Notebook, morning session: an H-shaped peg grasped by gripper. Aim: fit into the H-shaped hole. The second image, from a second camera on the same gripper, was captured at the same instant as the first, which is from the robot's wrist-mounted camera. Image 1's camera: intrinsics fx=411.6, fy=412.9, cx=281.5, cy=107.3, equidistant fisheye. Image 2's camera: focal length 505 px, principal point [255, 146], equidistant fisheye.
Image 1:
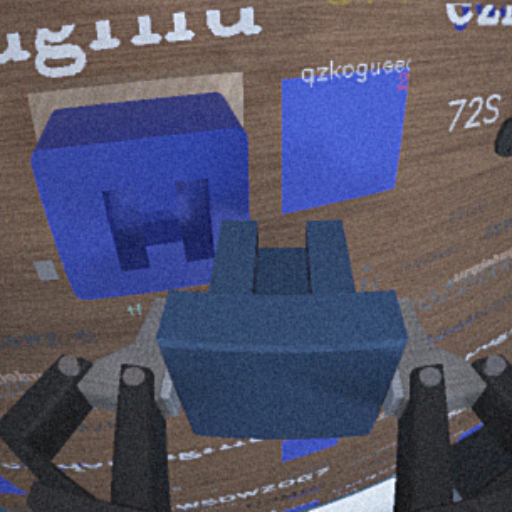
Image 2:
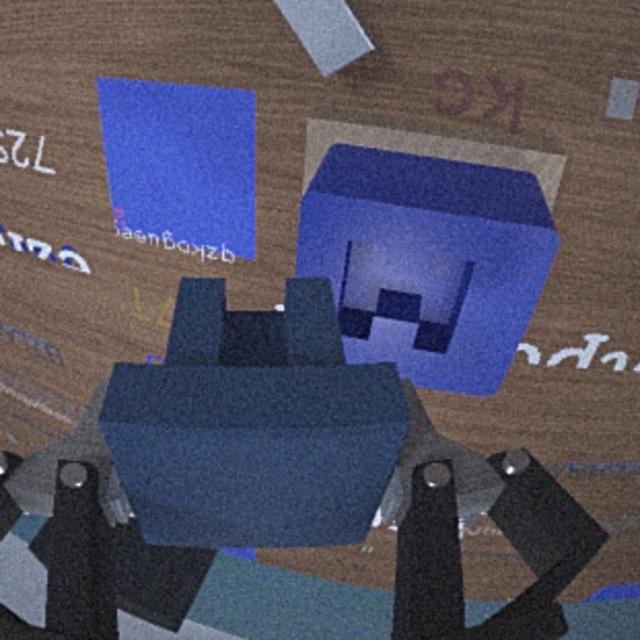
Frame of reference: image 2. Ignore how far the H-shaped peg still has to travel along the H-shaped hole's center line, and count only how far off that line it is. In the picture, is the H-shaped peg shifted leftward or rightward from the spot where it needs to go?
It's shifted leftward.

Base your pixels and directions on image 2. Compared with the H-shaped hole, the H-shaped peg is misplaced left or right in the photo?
Left

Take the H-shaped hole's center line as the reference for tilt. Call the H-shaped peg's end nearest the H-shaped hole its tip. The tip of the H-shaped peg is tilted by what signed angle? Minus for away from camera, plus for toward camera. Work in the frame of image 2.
-3°

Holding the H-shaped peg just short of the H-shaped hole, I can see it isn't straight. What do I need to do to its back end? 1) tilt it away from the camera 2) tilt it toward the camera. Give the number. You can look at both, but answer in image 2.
1

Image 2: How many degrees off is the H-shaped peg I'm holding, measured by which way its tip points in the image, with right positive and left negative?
-19°

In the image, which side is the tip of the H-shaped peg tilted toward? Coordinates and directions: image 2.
Left
